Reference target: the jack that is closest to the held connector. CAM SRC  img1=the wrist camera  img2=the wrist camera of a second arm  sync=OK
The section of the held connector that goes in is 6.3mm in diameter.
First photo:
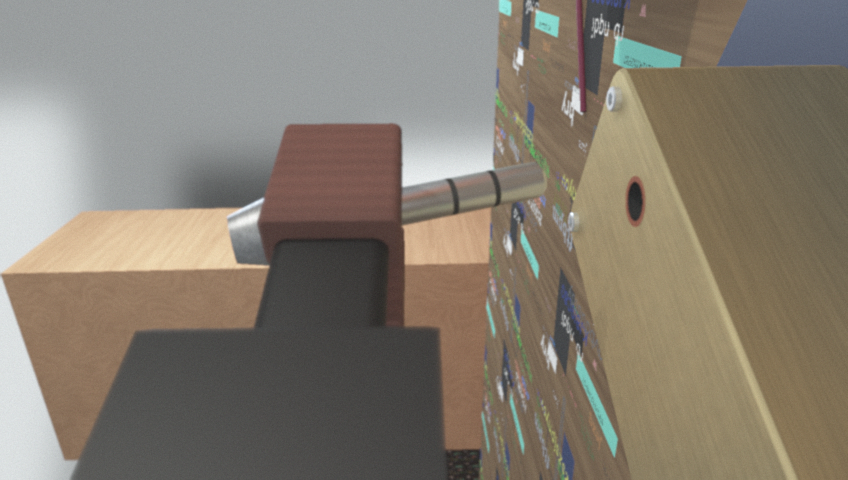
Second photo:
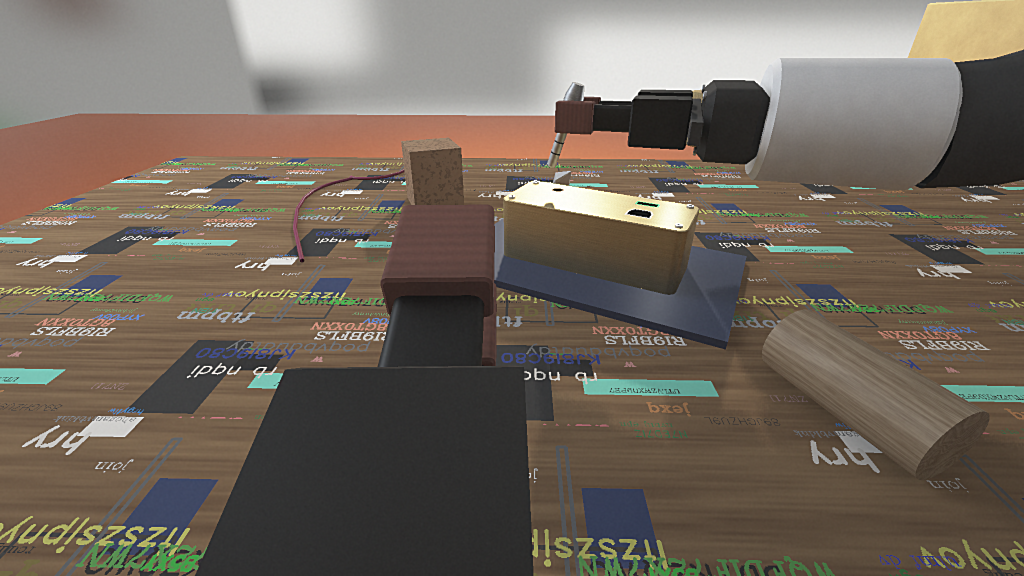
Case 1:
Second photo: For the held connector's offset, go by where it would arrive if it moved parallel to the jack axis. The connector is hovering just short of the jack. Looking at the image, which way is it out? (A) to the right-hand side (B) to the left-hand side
B

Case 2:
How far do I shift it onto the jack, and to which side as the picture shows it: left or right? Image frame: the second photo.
5 mm to the right

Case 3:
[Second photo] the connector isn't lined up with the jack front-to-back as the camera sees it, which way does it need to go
forward, toward the camera

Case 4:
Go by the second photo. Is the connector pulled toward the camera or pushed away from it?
pushed

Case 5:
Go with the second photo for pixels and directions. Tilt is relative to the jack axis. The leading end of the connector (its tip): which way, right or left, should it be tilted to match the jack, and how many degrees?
Right, 16°

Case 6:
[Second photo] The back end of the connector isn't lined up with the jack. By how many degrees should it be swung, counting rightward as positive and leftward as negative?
-16°

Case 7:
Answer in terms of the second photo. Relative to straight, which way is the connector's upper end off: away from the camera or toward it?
Its upper end is off toward the camera.

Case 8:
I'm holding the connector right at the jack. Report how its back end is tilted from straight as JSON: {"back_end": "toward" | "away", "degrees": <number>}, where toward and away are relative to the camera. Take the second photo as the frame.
{"back_end": "toward", "degrees": 3}

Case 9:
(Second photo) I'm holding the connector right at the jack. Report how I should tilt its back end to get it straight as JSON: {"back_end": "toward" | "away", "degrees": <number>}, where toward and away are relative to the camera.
{"back_end": "away", "degrees": 3}
